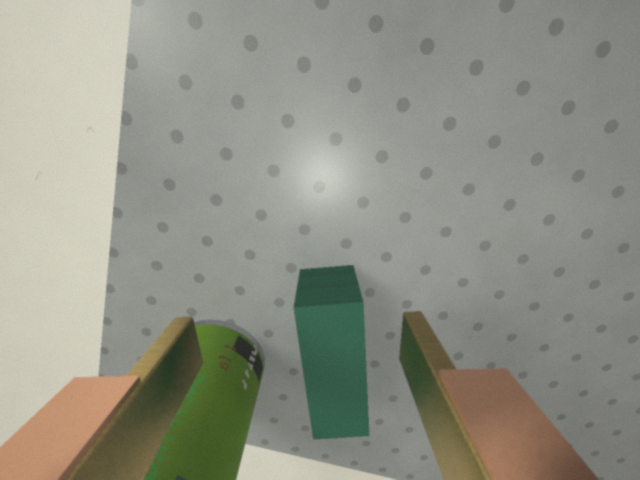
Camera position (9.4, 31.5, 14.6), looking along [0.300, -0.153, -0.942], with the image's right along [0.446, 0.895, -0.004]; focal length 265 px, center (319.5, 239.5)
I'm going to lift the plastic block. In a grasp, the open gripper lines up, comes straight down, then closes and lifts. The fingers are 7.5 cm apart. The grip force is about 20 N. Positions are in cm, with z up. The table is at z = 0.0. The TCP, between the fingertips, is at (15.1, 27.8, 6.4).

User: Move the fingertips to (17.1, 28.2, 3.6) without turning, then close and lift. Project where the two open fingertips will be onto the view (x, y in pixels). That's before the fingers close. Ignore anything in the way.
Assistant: (255, 326) and (406, 323)

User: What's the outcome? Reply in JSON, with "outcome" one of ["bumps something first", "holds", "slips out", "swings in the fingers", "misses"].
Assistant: {"outcome": "holds"}

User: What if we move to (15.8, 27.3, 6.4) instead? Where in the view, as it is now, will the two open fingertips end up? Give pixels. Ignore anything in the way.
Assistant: (198, 355) and (391, 351)

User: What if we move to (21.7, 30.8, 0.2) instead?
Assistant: (336, 330) and (451, 327)

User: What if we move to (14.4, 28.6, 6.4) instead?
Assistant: (206, 317) and (412, 312)
